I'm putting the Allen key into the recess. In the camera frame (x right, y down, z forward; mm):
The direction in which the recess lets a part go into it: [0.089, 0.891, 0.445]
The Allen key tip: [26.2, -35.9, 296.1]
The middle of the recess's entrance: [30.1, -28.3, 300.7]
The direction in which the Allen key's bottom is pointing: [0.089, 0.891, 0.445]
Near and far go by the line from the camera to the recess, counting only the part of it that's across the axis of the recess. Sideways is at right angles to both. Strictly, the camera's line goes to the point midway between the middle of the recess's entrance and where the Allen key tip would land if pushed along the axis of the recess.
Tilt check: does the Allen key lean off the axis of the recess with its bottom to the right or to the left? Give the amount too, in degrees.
0°

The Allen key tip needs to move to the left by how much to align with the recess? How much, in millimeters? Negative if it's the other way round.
-3.1

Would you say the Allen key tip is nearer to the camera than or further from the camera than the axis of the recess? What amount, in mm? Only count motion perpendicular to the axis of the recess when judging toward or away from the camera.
0.9 mm nearer

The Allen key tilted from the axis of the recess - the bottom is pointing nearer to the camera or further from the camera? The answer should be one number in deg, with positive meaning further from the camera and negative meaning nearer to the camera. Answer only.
0
